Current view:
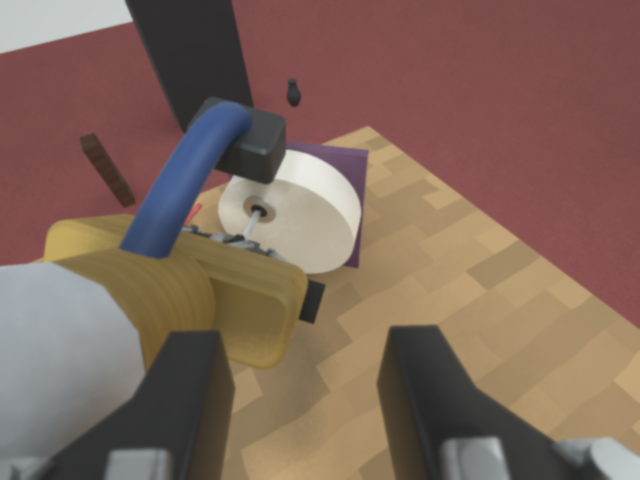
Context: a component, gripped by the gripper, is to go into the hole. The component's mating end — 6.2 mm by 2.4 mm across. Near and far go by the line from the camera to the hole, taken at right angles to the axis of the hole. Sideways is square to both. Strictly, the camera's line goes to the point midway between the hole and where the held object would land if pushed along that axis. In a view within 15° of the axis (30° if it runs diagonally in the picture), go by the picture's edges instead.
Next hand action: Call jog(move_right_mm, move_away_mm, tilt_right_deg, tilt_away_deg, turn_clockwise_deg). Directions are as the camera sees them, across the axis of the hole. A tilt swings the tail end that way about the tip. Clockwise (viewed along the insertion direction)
jog(0.0, -0.1, 0, 0, 0)
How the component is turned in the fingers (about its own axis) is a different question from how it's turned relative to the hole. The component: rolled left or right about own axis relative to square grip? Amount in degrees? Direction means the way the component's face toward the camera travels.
Unclear from this view: probably between 46.0° left and 3.0° left. A closer look or another angle would help.
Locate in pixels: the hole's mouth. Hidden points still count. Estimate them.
[259, 211]
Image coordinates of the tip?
[258, 211]
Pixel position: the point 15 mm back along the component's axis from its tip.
[250, 227]
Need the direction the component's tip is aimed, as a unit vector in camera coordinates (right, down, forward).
[0.26, -0.77, 0.59]
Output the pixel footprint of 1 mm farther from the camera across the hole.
0.9
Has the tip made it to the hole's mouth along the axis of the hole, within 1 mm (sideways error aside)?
yes
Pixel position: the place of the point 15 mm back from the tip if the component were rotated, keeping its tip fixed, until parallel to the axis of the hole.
[251, 227]
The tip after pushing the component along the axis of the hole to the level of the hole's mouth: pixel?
[259, 211]
